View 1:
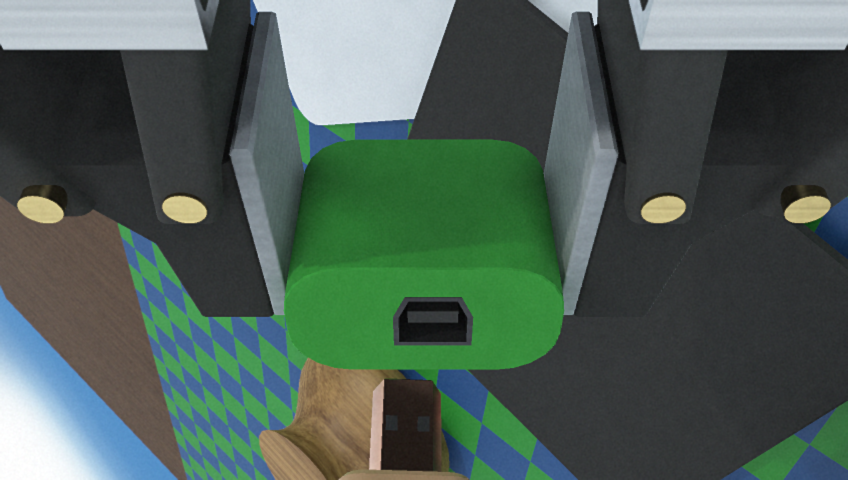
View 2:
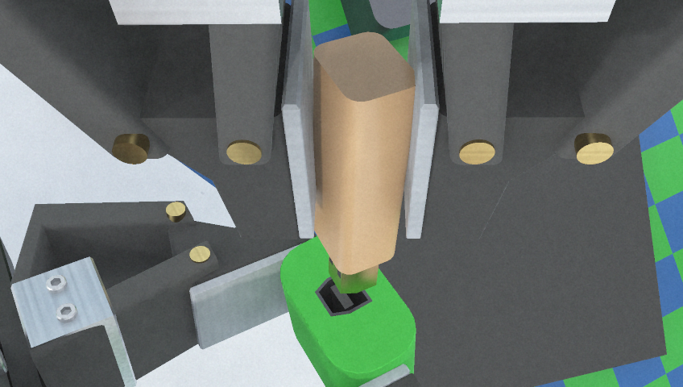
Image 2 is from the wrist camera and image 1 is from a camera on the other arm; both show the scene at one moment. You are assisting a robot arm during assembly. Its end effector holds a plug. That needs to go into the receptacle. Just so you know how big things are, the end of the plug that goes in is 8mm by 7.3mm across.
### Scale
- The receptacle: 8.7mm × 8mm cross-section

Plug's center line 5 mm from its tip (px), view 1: (406, 432)
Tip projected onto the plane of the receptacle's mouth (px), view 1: (408, 326)
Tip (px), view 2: (350, 277)
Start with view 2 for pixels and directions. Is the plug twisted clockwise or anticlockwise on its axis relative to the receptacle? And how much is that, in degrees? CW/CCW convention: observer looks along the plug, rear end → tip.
Clockwise, 3.9°
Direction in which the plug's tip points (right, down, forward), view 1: [0.00, -0.77, 0.63]
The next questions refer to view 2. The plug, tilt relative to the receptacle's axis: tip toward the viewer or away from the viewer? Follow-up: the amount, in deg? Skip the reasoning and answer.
Toward, 2.3°
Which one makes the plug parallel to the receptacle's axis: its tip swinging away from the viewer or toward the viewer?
Away
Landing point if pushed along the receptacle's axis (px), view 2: (353, 302)
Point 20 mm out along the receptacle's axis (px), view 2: (335, 240)
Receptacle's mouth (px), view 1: (432, 321)
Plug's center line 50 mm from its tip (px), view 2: (364, 78)
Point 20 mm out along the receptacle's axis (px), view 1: (434, 463)
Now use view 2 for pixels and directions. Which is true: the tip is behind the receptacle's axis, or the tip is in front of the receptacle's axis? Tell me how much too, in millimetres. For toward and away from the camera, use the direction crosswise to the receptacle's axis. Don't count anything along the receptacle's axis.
In front, 2.4 mm
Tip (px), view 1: (406, 393)
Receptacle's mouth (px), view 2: (341, 293)
